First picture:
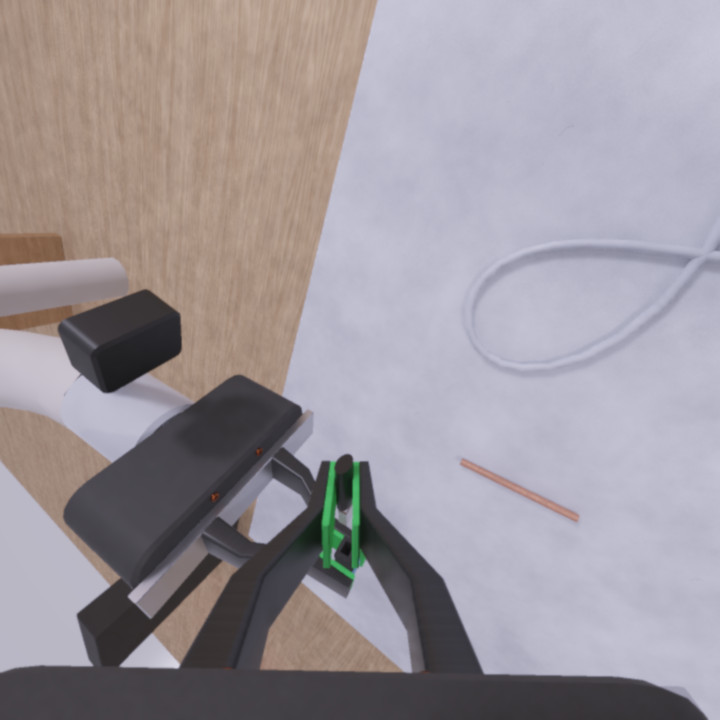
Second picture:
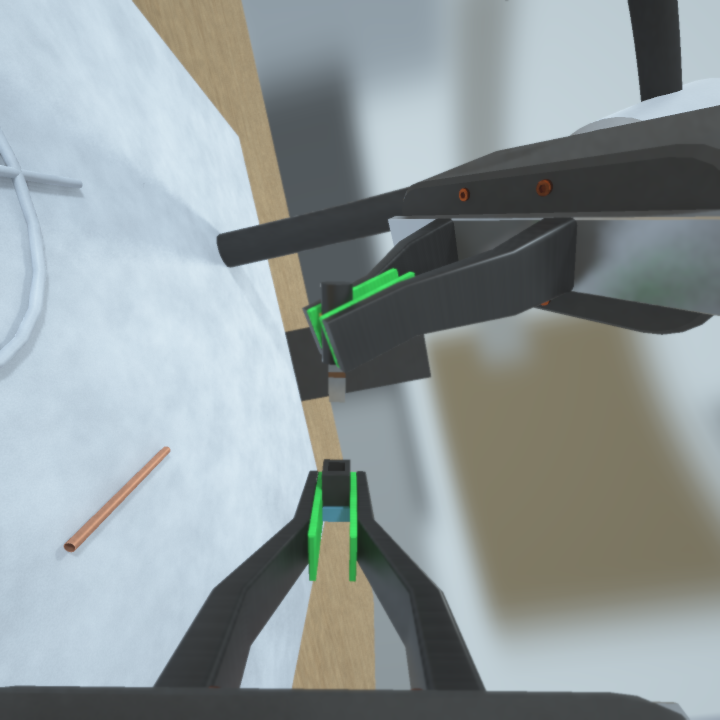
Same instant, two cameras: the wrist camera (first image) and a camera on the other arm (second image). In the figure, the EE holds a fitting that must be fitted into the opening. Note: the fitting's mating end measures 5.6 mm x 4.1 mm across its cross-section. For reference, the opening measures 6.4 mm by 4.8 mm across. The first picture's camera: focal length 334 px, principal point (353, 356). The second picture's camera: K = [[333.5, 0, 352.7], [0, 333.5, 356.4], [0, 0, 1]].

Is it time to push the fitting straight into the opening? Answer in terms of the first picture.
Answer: Yes. It's lined up and straight, so push it straight in.
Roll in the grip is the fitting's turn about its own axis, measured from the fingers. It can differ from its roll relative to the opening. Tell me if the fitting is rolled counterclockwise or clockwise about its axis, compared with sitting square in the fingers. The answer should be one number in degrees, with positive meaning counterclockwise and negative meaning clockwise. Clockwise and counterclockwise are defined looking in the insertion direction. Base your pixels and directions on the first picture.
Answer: -28
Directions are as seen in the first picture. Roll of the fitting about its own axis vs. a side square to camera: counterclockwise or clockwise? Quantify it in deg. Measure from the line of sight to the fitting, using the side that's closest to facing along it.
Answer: clockwise, 32°
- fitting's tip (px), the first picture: (345, 518)
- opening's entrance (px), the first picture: (347, 548)
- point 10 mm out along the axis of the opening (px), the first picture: (346, 538)
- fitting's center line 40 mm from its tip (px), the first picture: (343, 463)
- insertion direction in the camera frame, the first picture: [0.01, 0.81, 0.59]
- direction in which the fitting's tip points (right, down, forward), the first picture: [0.01, 0.81, 0.59]
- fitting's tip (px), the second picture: (337, 399)
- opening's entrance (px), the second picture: (336, 466)
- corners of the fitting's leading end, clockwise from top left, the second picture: (329, 396), (345, 396), (345, 402), (328, 402)
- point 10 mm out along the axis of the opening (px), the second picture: (336, 444)
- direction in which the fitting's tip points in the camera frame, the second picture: [-0.02, 0.93, 0.37]
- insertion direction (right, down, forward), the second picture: [-0.02, 0.93, 0.37]
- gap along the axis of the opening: 28.8 mm
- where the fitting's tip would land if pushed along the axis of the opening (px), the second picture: (337, 466)
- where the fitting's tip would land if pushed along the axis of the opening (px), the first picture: (346, 549)
